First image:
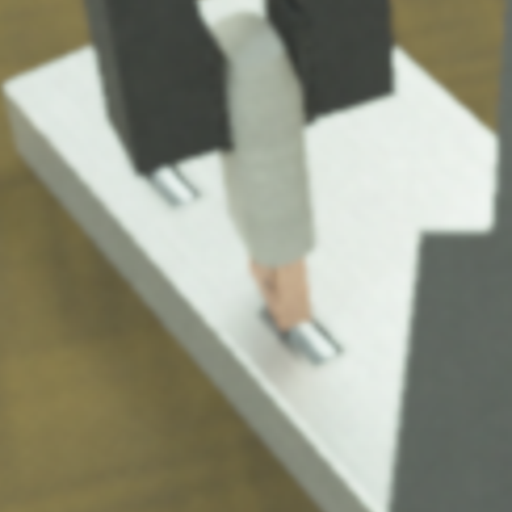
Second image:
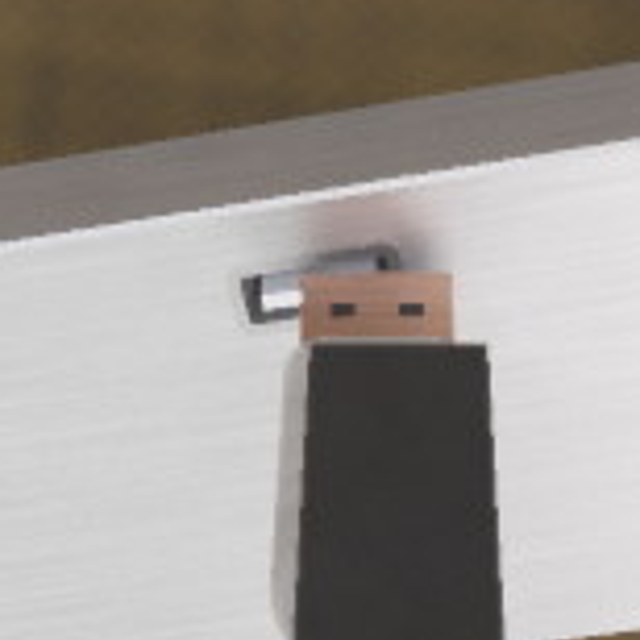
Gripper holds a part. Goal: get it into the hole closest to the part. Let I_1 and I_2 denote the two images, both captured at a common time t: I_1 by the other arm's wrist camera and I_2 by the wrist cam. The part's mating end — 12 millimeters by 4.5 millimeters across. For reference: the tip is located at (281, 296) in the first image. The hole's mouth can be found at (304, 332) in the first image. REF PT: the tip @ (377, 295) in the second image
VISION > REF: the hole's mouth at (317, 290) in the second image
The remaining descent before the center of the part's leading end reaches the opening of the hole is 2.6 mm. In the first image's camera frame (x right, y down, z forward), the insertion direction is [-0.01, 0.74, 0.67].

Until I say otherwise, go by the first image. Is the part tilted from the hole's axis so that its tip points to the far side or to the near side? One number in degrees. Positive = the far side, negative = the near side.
0
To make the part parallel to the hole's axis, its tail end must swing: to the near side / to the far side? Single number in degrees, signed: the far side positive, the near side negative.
0
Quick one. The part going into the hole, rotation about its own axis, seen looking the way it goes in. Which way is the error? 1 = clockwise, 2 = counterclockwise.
1
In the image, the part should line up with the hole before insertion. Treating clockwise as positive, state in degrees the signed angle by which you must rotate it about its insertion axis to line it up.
-10°
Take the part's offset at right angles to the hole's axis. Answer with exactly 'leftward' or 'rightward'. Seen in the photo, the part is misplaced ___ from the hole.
leftward
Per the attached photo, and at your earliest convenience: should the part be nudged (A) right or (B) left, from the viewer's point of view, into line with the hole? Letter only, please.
A
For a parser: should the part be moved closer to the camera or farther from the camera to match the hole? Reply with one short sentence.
It should be moved closer to the camera.
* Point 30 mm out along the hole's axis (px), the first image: (284, 160)
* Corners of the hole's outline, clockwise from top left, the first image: (264, 312), (295, 296), (346, 351), (314, 368)
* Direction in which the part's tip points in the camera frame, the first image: [-0.01, 0.74, 0.67]
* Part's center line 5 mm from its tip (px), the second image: (377, 329)
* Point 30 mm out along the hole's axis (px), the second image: (307, 518)
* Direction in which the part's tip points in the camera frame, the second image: [-0.01, -0.59, 0.81]
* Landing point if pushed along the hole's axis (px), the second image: (377, 278)
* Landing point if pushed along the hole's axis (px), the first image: (282, 310)
